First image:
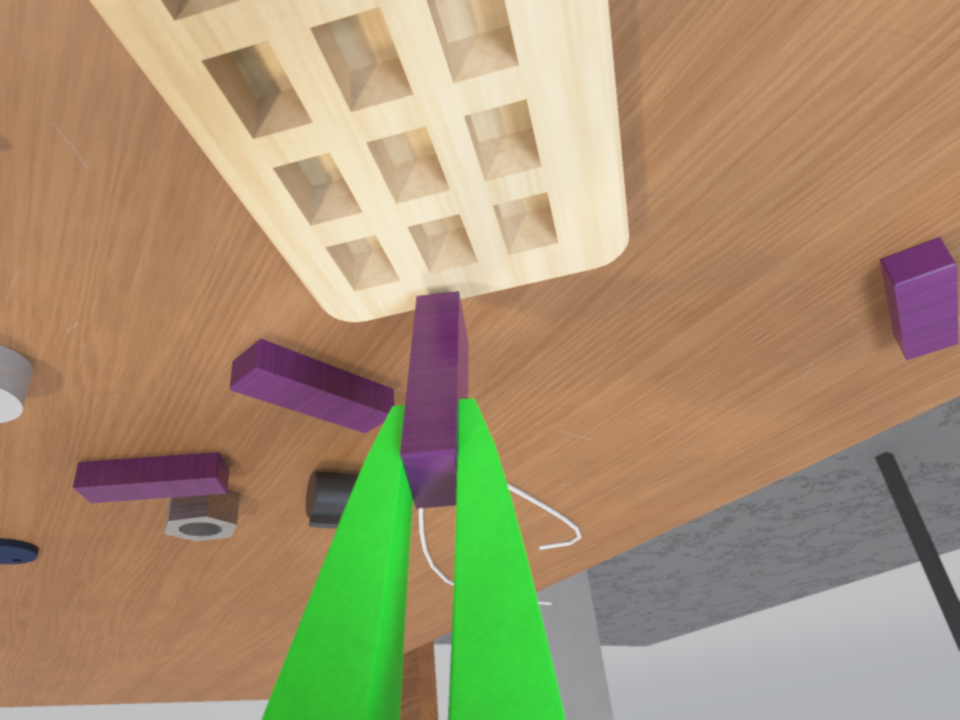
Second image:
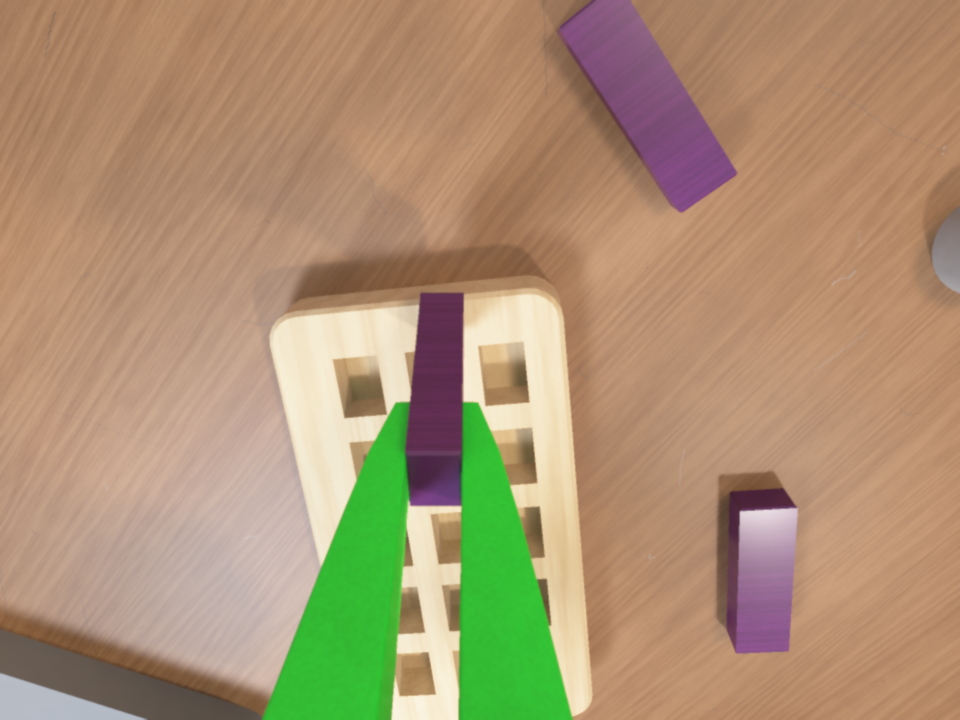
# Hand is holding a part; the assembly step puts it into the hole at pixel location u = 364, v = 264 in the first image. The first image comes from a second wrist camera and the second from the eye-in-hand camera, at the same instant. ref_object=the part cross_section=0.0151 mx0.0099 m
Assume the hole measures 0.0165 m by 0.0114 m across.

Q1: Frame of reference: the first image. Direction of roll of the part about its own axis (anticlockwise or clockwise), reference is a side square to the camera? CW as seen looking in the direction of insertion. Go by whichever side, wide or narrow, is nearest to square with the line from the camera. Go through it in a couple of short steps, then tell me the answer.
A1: Across its tip, its midline runs from (424, 320) to (461, 316)
Square to the camera, that would run from (424, 317) to (461, 319)
So it's rolled about 12° anticlockwise
Final answer: Anticlockwise

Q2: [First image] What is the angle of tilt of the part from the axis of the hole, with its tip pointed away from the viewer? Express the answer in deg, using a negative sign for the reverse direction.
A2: 18

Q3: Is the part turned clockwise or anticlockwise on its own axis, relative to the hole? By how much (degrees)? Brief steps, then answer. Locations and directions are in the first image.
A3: Across its tip, its midline runs from (424, 320) to (461, 316)
Matched to the hole, that would run from (425, 322) to (461, 314)
So it's rolled about 7° clockwise
Final answer: 7° clockwise

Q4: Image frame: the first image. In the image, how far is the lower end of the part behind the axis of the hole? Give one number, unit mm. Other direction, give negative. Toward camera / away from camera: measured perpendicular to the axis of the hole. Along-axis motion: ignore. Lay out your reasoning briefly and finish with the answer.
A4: The first image: tip at (443, 318), hole at (364, 264)
The second image: tip at (443, 317), hole at (504, 374)
Let g be the gap along the axis, d the offset away from the first image's camera, and s the offset to the right in the first image
s ≈ 17.1 mm
In the first image it looks 12.5 mm out along the axis: 0.77 g + 0.64 d - 0.04 s = 12.5
In the second image it looks -13.0 mm out along the axis: 0.38 g - 0.91 d - 0.15 s = -13.0
Solving: g = 5.6 mm, d = 13.8 mm
Final answer: 13.8

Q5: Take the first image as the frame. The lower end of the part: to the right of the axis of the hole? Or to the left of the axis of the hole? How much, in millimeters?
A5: 17.1 mm right

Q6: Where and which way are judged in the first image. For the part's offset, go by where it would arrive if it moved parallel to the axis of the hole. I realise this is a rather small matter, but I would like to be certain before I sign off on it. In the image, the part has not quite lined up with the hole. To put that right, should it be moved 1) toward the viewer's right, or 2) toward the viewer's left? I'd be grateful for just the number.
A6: 2
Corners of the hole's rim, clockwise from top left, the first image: (324, 247), (375, 234), (401, 280), (354, 291)
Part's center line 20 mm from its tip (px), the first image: (440, 374)
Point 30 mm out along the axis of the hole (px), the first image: (366, 381)
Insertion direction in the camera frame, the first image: [-0.10, -0.84, 0.53]
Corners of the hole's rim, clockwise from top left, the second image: (477, 345), (523, 341), (529, 402), (485, 406)
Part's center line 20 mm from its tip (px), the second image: (440, 373)
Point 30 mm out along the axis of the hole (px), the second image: (502, 428)
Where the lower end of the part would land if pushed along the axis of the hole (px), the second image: (445, 310)
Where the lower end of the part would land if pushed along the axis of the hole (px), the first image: (441, 298)

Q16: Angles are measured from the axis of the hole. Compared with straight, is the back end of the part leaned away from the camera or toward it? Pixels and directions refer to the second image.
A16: Away from the camera

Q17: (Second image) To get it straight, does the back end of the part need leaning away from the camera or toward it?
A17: Toward the camera
